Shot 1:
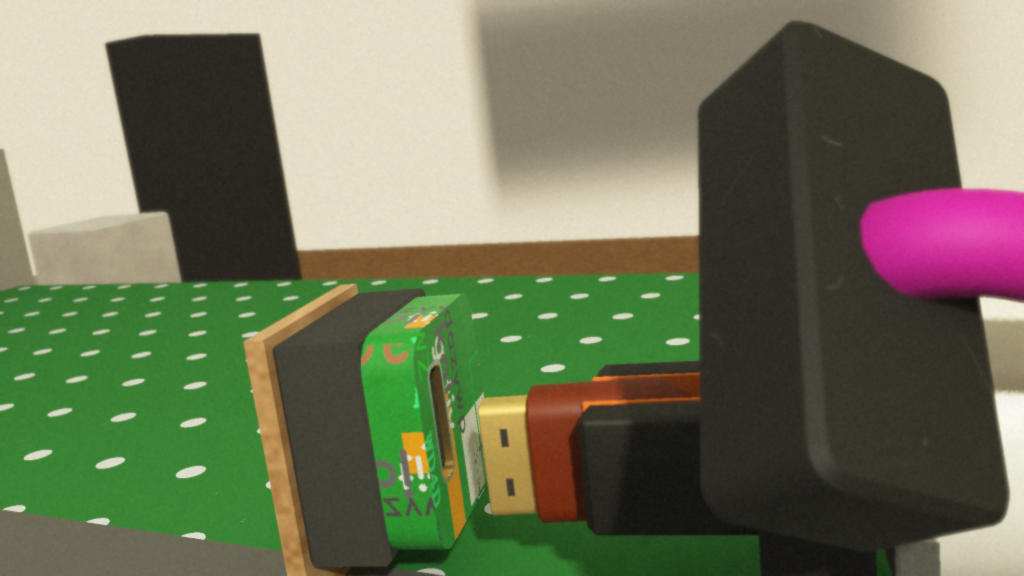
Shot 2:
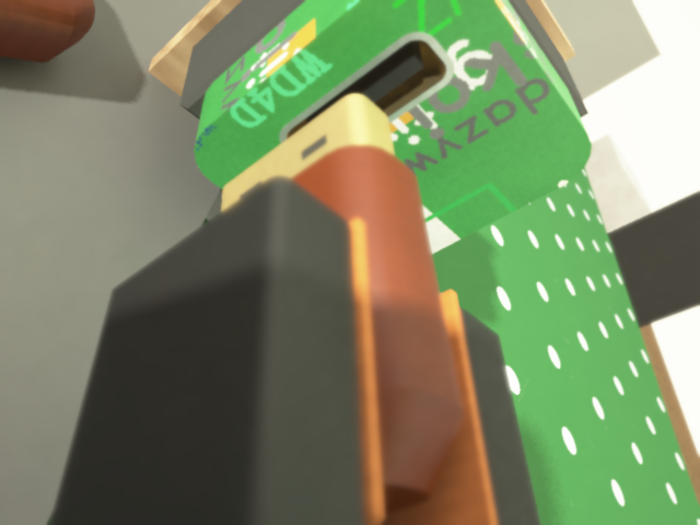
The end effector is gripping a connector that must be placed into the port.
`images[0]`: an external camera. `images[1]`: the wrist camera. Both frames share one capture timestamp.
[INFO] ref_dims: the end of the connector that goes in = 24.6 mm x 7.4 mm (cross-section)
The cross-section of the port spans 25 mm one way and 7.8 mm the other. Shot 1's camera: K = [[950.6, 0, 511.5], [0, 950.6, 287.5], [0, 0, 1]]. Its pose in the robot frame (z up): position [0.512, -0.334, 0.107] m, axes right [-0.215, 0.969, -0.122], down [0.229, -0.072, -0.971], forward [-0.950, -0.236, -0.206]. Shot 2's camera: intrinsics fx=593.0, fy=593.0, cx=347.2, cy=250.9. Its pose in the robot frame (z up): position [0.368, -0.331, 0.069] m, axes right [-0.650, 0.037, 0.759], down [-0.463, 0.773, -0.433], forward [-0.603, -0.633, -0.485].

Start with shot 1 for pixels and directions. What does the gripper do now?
Tilt the connector's tail end 4 degrees nearer to the camera, pivoting on its tip. Shift the connector 8 mm toward the top of the picture and 3 mm further from the camera. Then slide it straight in.

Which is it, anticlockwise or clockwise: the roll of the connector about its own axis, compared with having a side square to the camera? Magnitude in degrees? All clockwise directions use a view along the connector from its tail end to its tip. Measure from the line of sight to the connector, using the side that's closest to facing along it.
Anticlockwise, 23 degrees
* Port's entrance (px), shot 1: (441,421)
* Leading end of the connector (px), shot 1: (487,456)
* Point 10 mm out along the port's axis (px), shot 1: (486,419)
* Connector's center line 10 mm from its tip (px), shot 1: (534,454)
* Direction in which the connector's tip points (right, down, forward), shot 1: [-0.98, 0.08, 0.17]
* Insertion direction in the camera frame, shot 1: [-0.97, 0.07, 0.24]
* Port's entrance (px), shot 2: (362,106)
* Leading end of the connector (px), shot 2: (301,158)
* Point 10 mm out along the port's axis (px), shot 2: (366,153)
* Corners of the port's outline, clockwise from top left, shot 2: (280,136), (419,32), (453,72), (316,166)
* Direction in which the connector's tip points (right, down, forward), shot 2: [-0.08, -0.80, 0.59]
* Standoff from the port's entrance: 11 mm
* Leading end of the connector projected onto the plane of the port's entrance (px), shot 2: (302,105)
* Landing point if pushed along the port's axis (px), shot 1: (437,458)

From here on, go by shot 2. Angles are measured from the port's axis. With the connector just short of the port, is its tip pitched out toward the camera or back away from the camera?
Out toward the camera

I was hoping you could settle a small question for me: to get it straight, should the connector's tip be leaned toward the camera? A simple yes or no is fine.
No
